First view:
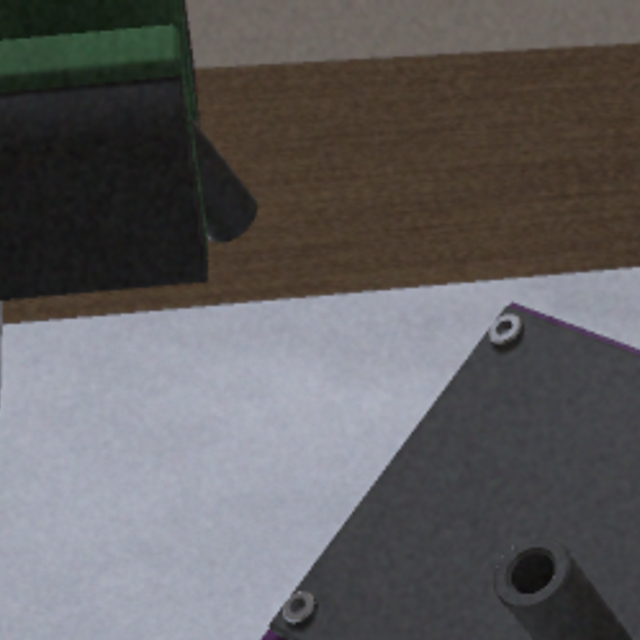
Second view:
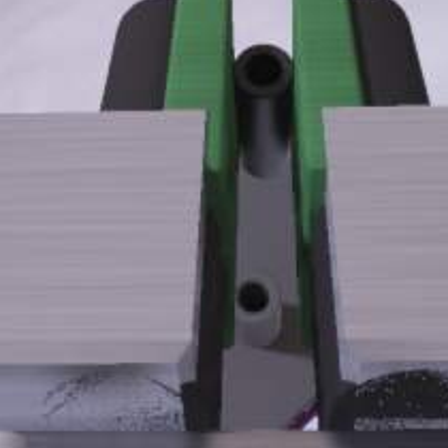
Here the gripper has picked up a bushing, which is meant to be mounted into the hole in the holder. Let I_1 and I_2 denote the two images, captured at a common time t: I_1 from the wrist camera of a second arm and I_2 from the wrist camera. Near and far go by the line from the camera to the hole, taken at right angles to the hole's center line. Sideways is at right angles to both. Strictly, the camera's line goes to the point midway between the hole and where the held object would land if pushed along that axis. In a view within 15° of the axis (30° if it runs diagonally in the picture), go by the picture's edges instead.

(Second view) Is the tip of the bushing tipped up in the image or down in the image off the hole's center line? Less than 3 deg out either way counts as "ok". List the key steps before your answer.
Tip at (264, 155)
20 mm back along its center line: (263, 85)
If it were straight, that would be at (263, 84)
The difference has a component of 0.4 px down in the image
At about 8.16 px/mm, that's 0.4 / 8.16 = 0.0 mm
Its tail end leans asin(0.0 / 20) = 0° that way
Final answer: ok
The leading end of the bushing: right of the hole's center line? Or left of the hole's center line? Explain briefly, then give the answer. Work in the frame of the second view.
Tip at (264, 155), hole at (254, 296)
Gap along the axis ≈ 82.8 mm
Pushed straight in, it lands at (266, 301)
Its miss has a component of 12.5 px right
Scale that way ≈ 4.58 px/mm
Offset = 12.5 / 4.58 = 2.7 mm
Final answer: right
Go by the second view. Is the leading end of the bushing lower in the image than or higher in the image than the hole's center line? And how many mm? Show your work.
Tip at (264, 155), hole at (254, 296)
Gap along the axis ≈ 82.8 mm
Pushed straight in, it lands at (266, 301)
Its miss has a component of 4.8 px down in the image
Scale that way ≈ 4.53 px/mm
Offset = 4.8 / 4.53 = 1.1 mm
Final answer: 1.1 mm lower
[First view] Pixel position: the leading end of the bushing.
(231, 218)
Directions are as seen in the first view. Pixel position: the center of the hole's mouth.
(530, 571)
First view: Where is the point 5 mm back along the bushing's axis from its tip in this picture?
(207, 188)
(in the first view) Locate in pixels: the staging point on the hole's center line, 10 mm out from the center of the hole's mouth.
(503, 536)
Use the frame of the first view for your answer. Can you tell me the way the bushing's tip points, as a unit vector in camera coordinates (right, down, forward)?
[0.48, 0.40, 0.78]
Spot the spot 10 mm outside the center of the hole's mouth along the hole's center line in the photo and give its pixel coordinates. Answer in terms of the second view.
(253, 285)
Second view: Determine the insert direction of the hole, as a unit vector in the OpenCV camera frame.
[0.04, 0.39, 0.92]
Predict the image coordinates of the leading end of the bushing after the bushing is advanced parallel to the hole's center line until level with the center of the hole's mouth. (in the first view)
(526, 588)
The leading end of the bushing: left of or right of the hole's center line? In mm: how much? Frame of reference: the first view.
2.0 mm left
